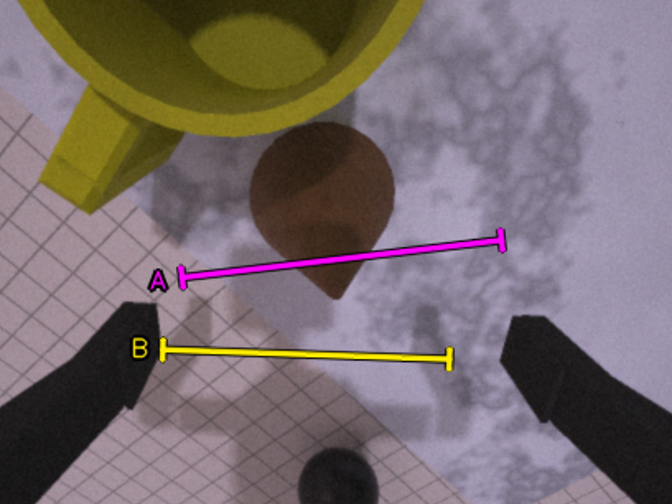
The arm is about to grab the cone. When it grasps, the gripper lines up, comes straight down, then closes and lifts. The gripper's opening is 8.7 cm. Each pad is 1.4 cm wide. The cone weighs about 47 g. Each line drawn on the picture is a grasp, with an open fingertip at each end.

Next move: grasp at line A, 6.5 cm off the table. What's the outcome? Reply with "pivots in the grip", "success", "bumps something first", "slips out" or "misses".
success
